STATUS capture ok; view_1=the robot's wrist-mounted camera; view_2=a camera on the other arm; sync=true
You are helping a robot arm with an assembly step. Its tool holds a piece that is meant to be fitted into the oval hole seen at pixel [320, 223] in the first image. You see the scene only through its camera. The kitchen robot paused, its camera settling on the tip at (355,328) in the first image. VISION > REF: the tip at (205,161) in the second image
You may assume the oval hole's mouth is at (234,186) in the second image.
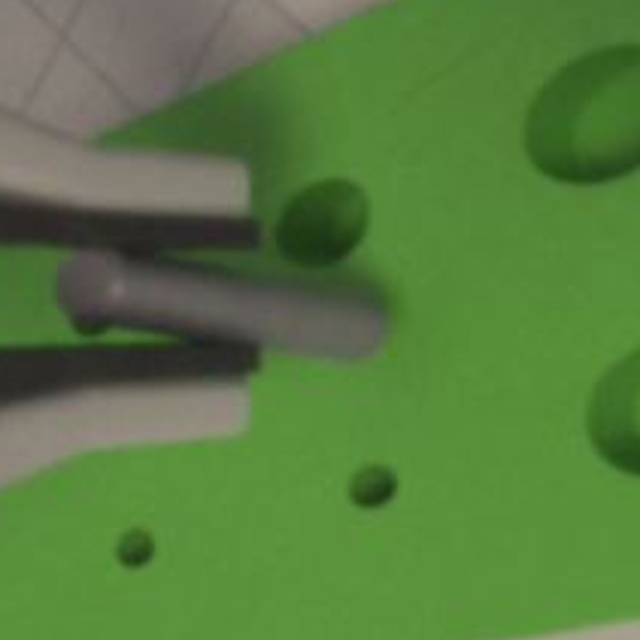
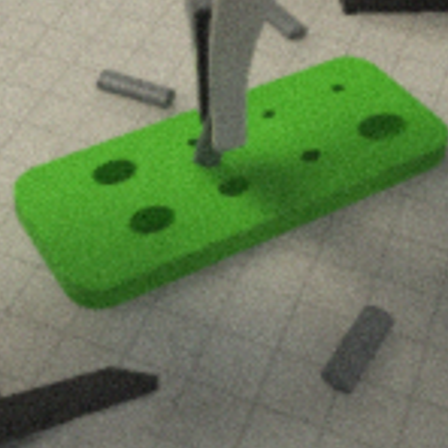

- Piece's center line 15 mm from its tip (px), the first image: (200,302)
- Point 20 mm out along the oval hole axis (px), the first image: (148,204)
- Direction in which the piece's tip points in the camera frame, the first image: [0.78, 0.14, 0.62]
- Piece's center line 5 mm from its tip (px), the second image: (210,149)
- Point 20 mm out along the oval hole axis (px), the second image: (239,132)
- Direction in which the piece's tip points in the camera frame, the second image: [-0.21, 0.69, 0.69]
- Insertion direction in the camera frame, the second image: [0.00, 0.74, 0.67]
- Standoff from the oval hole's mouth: 0.31 cm
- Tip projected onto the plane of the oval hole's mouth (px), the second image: (205,169)
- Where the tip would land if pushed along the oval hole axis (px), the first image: (378,329)
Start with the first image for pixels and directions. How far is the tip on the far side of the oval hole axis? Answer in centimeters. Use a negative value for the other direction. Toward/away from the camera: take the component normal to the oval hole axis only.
-0.66
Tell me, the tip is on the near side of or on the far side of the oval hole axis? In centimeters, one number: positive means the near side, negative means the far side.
0.66
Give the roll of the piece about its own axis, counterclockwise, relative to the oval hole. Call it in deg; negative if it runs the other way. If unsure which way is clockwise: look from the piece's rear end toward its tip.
-15
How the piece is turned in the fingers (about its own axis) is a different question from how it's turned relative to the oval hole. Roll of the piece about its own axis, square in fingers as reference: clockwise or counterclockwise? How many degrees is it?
1° counterclockwise
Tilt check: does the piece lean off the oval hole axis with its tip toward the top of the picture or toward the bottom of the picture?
Down
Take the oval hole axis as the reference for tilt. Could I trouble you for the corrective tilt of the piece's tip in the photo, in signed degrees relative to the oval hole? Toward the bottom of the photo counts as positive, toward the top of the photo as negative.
-5°
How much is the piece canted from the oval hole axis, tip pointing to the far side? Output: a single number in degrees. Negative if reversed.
-11
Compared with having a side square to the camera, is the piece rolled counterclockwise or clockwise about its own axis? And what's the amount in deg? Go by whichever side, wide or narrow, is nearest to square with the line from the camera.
7° counterclockwise
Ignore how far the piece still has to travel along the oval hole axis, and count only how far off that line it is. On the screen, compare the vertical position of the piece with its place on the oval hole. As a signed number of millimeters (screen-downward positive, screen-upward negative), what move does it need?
-8.0 mm
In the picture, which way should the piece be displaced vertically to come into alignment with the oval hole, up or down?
Up
